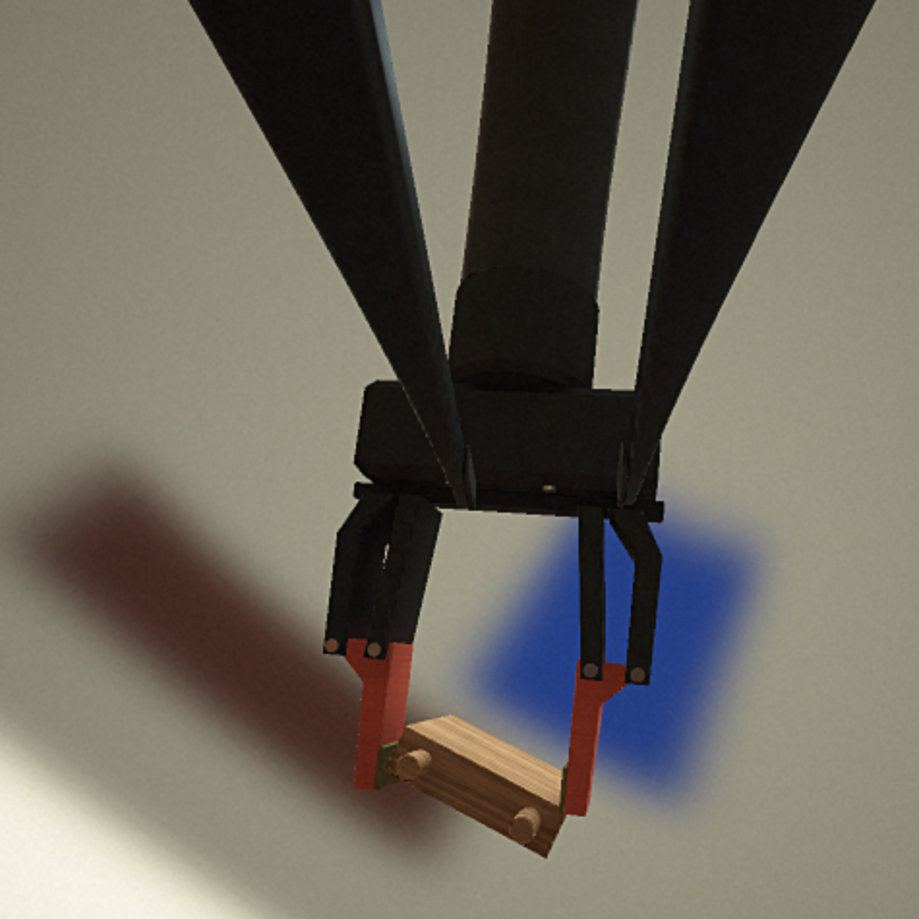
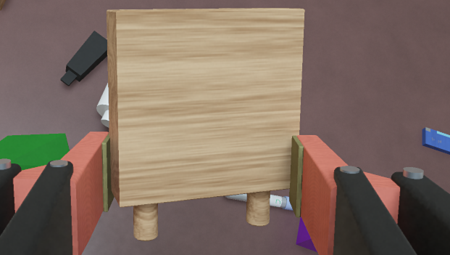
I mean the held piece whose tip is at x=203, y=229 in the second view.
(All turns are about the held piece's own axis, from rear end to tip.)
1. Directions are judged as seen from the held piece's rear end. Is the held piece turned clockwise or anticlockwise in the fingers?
Anticlockwise
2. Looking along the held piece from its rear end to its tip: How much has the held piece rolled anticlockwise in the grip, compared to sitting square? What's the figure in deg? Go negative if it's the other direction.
20
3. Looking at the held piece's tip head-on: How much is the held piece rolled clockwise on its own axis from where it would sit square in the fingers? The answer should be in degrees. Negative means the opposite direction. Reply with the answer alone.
20
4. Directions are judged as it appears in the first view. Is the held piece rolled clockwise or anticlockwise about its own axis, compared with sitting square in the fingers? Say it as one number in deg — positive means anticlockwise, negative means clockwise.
-20
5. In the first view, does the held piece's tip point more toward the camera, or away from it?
Toward
